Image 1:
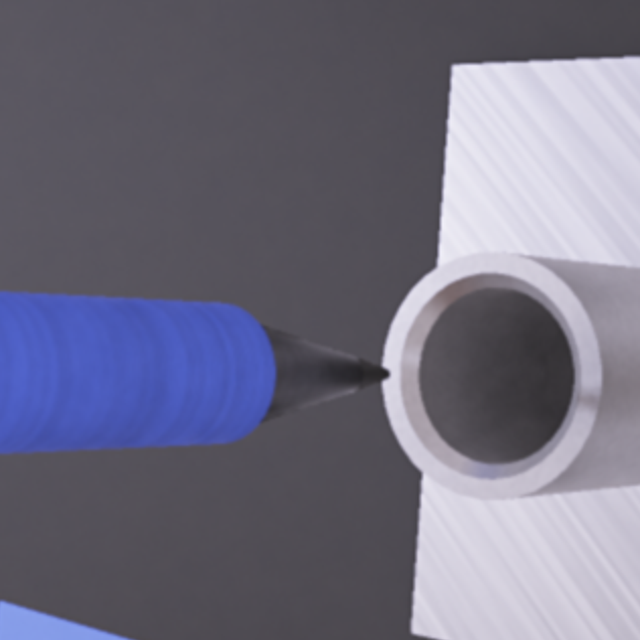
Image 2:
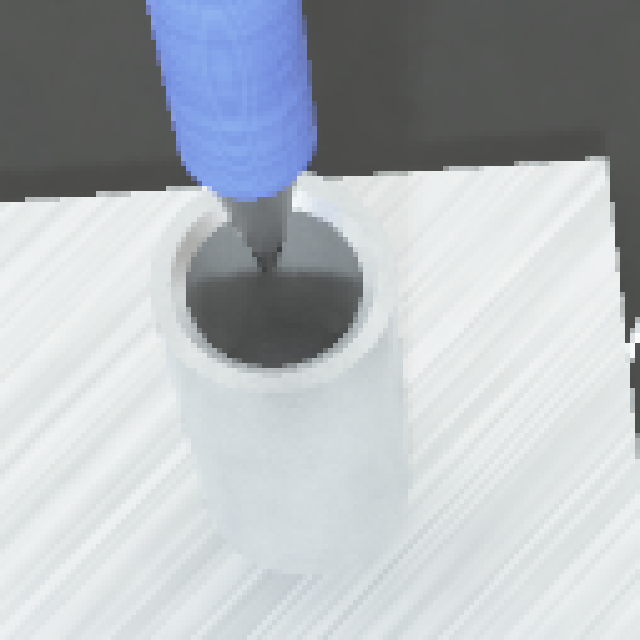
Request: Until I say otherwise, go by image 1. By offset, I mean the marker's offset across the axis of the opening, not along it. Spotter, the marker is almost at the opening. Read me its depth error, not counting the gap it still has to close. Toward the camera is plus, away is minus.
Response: -4.3 mm
